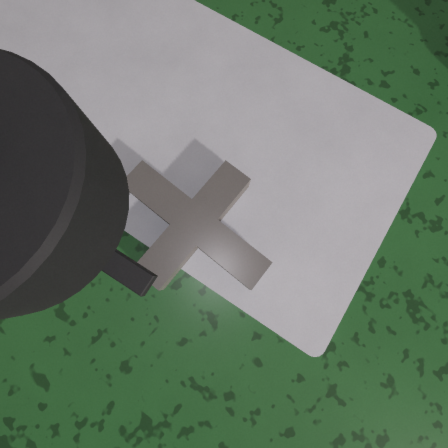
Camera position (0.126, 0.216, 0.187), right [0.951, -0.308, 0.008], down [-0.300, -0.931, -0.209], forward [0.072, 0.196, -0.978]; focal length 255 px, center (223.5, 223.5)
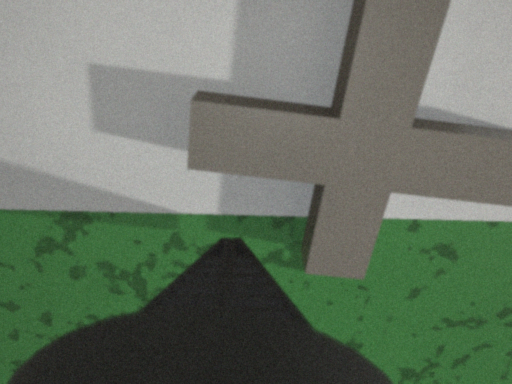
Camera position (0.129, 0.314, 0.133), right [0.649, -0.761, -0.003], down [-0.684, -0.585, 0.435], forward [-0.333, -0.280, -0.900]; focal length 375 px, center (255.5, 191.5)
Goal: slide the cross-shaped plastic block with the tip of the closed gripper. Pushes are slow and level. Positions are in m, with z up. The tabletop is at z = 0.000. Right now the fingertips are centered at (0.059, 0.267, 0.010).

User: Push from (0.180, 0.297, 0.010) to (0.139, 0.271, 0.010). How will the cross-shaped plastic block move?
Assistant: It slides along with almost no turn.
